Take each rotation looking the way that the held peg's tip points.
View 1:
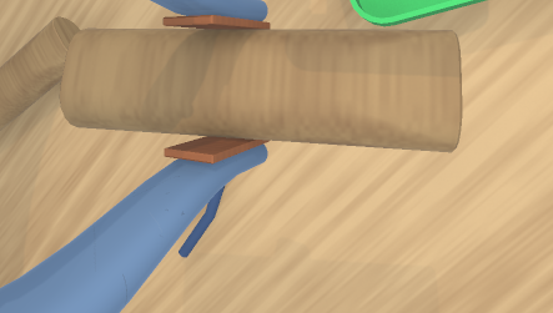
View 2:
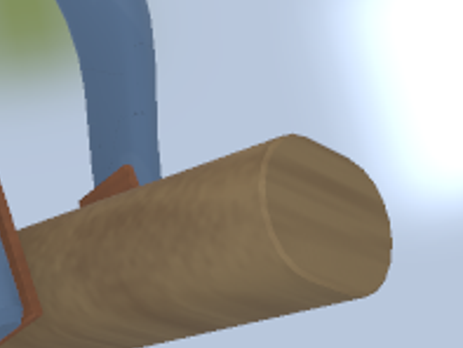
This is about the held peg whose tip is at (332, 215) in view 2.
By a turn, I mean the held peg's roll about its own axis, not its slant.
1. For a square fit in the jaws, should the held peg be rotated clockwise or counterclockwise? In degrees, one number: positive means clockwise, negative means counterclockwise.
15
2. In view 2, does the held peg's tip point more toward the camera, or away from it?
Toward
